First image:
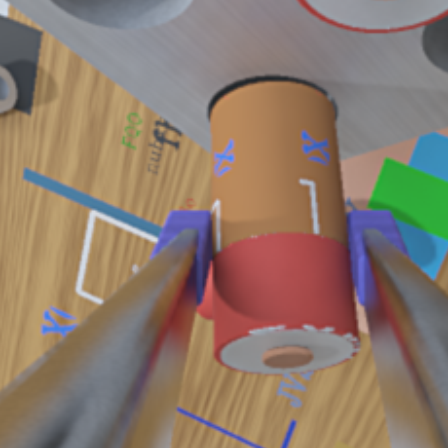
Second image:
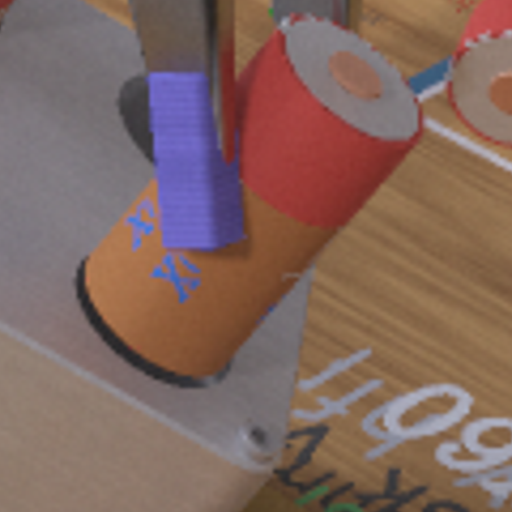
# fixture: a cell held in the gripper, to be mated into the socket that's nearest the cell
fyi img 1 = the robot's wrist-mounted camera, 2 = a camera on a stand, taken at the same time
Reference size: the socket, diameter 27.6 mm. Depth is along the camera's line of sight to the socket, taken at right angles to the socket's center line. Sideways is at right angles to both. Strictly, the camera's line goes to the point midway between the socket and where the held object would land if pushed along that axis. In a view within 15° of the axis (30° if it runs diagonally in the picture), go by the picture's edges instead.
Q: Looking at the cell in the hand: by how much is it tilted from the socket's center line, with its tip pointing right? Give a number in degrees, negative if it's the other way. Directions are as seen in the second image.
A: -1
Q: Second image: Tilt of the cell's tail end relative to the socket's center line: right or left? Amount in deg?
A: 1 degree right
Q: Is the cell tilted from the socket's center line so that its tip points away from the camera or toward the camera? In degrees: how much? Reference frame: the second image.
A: 3 degrees toward
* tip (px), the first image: (272, 116)
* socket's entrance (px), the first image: (272, 114)
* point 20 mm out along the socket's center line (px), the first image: (272, 198)
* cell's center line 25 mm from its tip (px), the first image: (279, 224)
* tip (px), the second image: (155, 312)
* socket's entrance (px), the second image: (154, 318)
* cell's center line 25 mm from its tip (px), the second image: (251, 198)
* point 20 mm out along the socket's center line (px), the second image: (226, 228)
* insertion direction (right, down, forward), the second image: [-0.50, 0.60, 0.63]
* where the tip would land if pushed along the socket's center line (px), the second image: (152, 316)
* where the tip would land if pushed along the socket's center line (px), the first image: (272, 113)
